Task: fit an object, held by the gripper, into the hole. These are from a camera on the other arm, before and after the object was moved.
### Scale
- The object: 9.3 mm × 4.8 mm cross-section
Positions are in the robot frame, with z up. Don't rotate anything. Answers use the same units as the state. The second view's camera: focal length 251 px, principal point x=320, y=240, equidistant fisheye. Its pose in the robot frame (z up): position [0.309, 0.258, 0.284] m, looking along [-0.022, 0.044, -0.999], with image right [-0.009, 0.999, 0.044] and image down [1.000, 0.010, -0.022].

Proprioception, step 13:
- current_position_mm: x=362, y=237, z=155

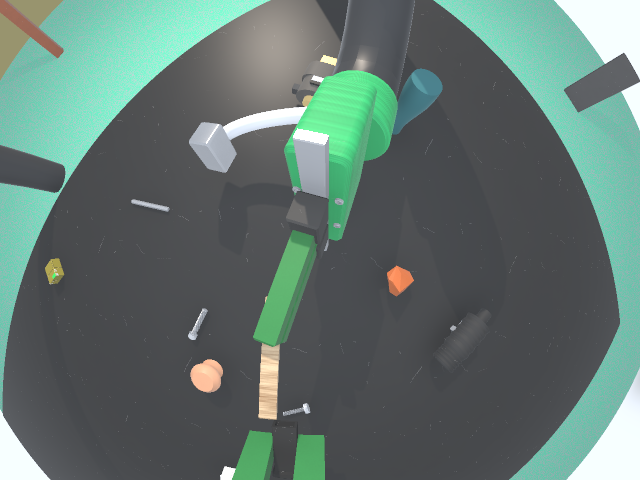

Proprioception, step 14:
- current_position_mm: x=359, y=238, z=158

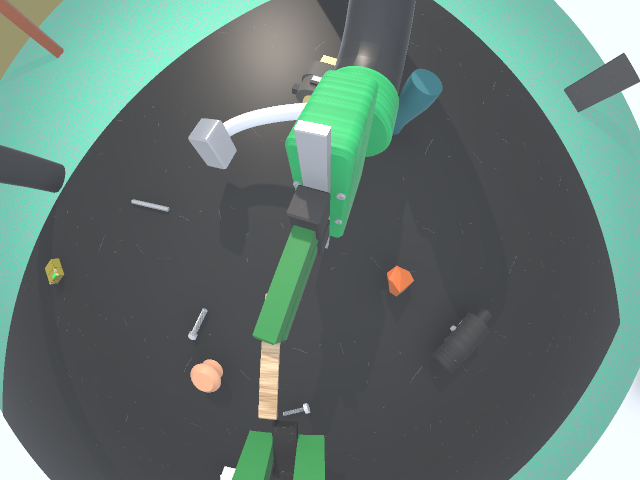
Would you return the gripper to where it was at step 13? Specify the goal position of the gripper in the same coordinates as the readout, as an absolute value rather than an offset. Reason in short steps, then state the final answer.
Now at x=359, y=238, z=158
Move by x=3, y=-1, z=-3
x: 359 + 3 = 362
y: 238 - 1 = 237
z: 158 - 3 = 155
Answer: x=362, y=237, z=155

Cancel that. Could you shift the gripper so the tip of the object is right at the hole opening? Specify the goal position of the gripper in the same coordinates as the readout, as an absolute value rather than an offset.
x=361, y=247, z=159
